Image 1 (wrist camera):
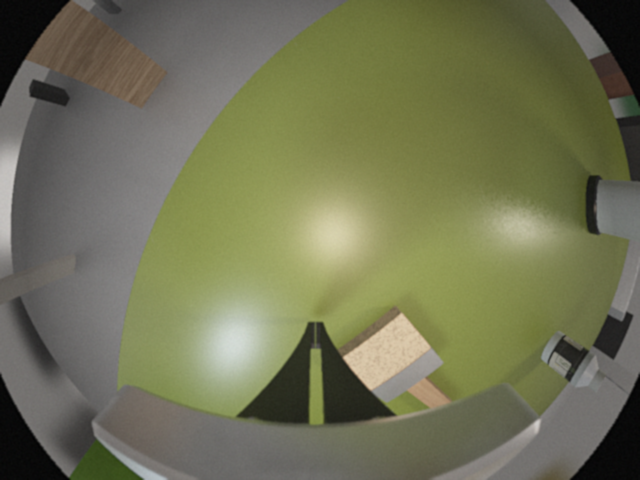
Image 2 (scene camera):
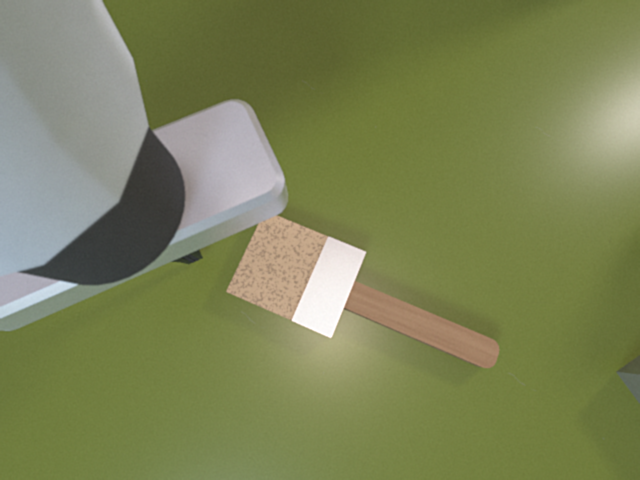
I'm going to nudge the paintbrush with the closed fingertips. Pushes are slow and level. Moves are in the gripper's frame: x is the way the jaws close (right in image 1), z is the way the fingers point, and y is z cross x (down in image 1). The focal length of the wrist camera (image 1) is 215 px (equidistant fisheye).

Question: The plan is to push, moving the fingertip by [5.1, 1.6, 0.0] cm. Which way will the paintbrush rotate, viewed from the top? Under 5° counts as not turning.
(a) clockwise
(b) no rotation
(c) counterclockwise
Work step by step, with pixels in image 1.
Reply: The push goes from [315, 323] to [388, 339].
In image 1, it goes mostly right.
The center of mass is at [409, 376].
The push's line passes above the center of mass.
Pushing right, above the center of mass, turns it clockwise.
Answer: a
